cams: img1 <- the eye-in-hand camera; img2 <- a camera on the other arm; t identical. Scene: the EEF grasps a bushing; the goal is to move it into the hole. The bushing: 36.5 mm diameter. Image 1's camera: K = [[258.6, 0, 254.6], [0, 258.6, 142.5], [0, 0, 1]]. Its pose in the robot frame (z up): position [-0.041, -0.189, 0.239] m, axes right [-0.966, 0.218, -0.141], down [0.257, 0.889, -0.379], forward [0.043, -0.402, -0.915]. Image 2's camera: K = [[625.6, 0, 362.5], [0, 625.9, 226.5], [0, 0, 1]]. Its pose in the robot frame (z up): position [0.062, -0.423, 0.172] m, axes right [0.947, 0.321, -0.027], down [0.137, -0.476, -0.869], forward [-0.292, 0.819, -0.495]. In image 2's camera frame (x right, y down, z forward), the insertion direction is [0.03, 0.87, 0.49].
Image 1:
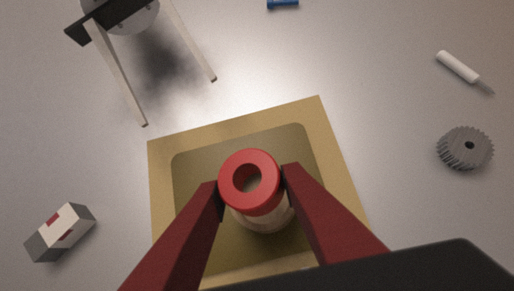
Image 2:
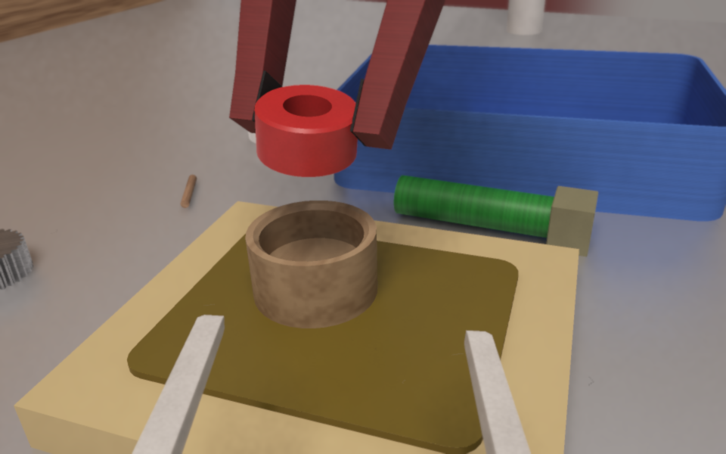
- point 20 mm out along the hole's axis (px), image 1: x=258, y=188
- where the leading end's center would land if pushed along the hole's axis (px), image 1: x=262, y=196
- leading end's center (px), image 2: x=306, y=150
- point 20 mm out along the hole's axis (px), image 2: x=307, y=183
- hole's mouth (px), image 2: x=311, y=230
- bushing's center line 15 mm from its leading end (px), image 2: x=307, y=113
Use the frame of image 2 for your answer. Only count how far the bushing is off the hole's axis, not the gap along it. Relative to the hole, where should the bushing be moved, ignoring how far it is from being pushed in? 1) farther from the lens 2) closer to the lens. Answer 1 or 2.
2
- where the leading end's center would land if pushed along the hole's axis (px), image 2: x=312, y=228
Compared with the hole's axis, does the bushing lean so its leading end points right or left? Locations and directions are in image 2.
left
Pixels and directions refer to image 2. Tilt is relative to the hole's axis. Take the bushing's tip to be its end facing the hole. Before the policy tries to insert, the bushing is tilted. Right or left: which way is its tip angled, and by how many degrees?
Left, 4.4 degrees
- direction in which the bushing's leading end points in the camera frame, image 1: [0.28, 0.42, 0.86]
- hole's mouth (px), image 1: x=261, y=194
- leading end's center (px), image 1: x=255, y=186
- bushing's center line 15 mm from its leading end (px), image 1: x=248, y=179
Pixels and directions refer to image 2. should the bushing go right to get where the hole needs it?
no
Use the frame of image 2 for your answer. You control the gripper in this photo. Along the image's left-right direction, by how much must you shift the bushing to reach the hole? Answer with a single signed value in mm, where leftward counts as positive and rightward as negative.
+1 mm
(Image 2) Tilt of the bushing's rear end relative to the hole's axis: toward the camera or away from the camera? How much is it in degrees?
toward, 7.7°
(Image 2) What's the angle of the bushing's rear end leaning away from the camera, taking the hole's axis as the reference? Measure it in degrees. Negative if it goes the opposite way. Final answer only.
-7.7
